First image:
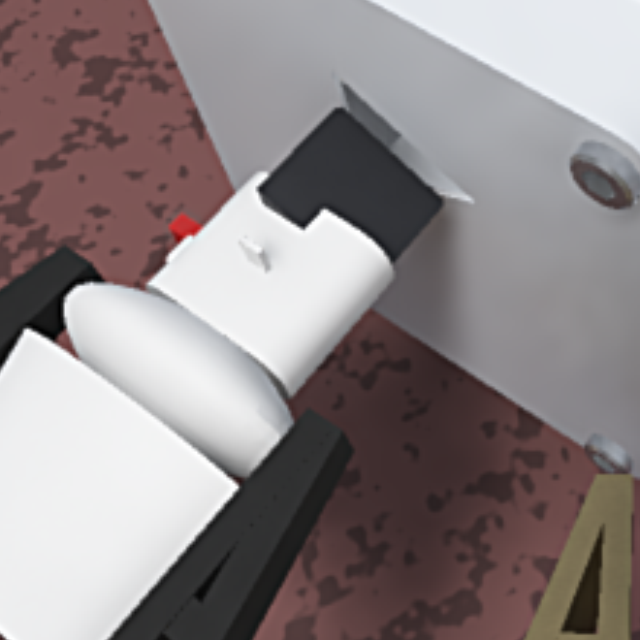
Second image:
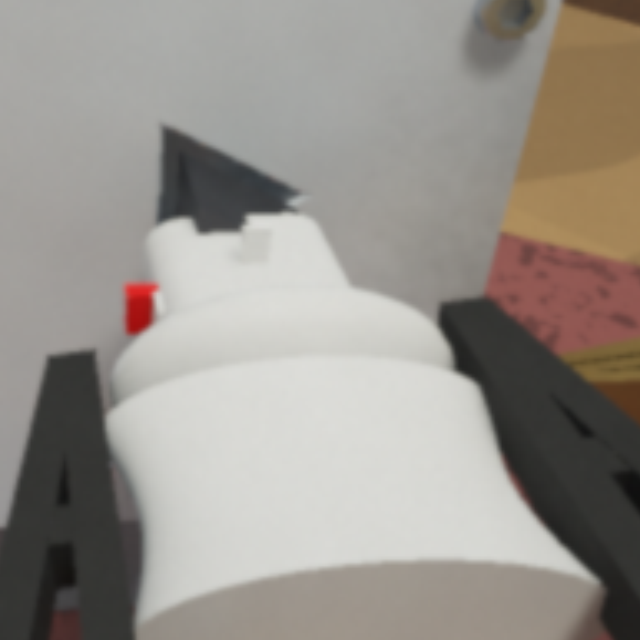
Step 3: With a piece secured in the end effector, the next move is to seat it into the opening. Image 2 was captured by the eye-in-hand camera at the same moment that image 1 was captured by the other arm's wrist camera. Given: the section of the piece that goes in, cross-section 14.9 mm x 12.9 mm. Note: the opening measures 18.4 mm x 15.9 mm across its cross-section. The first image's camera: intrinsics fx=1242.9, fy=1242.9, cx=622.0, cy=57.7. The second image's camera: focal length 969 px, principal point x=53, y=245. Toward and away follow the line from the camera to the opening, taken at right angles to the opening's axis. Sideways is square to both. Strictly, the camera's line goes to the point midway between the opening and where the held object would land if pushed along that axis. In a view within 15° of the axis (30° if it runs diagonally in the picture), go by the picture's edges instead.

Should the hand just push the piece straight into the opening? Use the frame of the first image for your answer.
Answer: Yes. It's lined up and straight, so slide it straight in.
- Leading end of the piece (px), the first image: x=383, y=163
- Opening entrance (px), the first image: x=389, y=151
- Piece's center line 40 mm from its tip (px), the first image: x=90, y=478
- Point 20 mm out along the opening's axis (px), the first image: x=257, y=293
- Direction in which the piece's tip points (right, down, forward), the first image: [0.55, -0.66, 0.52]
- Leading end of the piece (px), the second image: x=214, y=207
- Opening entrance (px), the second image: x=208, y=200
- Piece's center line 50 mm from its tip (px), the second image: x=360, y=597
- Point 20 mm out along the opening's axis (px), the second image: x=248, y=309
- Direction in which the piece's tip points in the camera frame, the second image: [-0.05, -0.54, 0.84]
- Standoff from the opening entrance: 2 mm
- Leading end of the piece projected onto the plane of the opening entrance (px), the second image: x=211, y=200
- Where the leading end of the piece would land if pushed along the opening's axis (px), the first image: x=392, y=153
